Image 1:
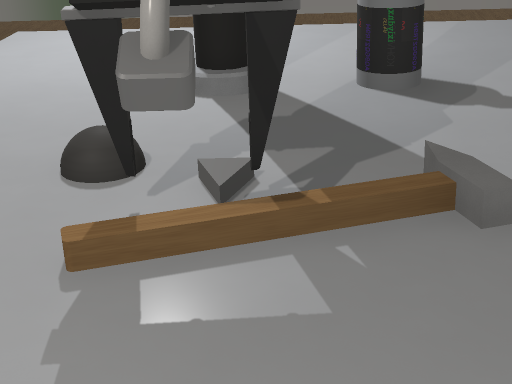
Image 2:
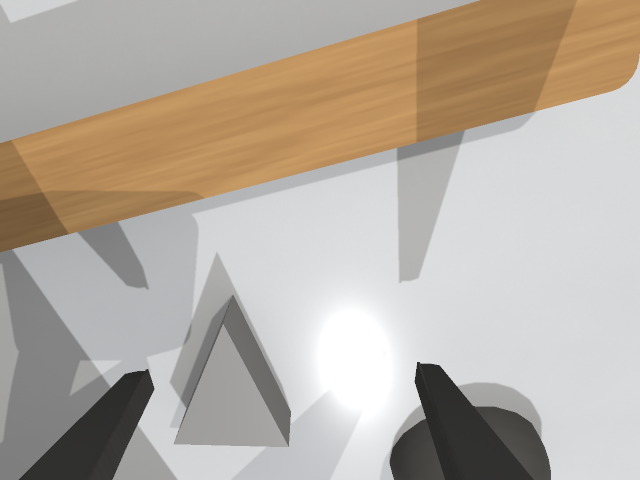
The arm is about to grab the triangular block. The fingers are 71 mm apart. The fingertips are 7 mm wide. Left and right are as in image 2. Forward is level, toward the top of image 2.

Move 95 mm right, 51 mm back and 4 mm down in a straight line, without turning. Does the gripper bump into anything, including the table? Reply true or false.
true
